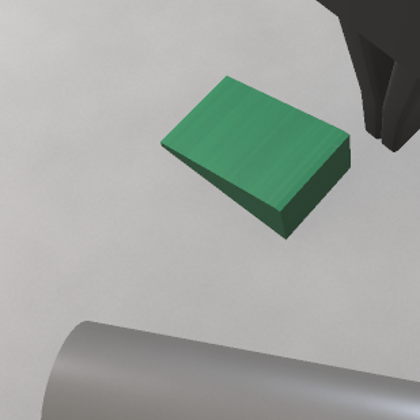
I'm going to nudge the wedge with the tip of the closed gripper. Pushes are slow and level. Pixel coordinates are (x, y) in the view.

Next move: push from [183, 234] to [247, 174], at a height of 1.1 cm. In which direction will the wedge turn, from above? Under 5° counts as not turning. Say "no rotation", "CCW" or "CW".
no rotation
